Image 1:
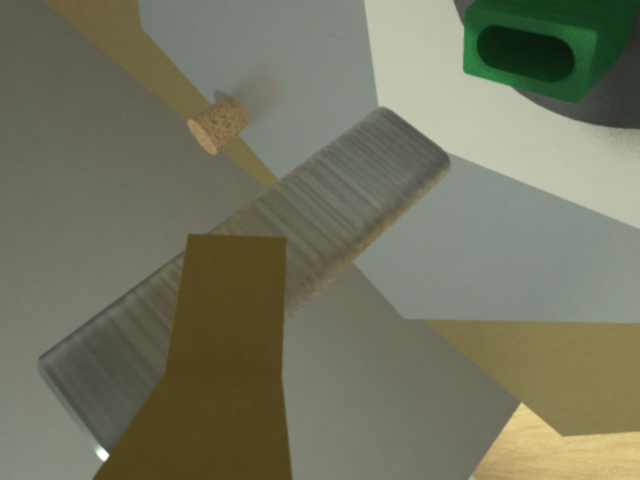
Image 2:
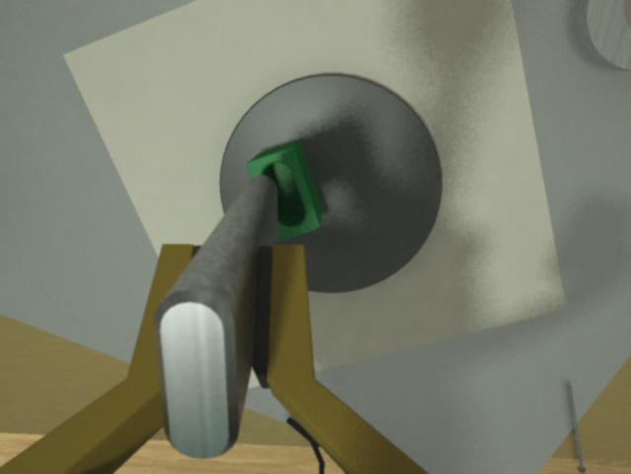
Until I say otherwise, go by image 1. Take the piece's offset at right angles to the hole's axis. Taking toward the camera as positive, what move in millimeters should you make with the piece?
2.6 mm

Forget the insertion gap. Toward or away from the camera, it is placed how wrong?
Too far away from the camera

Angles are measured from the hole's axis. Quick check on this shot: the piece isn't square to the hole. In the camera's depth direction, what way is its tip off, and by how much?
Away from the camera, 4°

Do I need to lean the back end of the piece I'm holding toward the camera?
No.

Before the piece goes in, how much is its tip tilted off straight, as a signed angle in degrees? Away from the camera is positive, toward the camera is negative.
+4°

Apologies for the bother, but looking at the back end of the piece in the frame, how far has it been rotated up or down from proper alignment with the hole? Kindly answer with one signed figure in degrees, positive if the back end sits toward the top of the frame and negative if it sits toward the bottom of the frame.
+3°

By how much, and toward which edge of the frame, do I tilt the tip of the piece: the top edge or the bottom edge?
3° toward the top edge

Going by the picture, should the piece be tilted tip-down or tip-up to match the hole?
tip-up

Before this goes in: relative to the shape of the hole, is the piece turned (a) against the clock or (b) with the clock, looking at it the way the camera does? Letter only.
b

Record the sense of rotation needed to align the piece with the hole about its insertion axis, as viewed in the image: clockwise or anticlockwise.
anticlockwise

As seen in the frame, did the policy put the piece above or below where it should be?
Above

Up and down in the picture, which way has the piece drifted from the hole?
Up

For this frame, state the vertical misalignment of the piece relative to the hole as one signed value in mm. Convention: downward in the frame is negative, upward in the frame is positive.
+3.8 mm
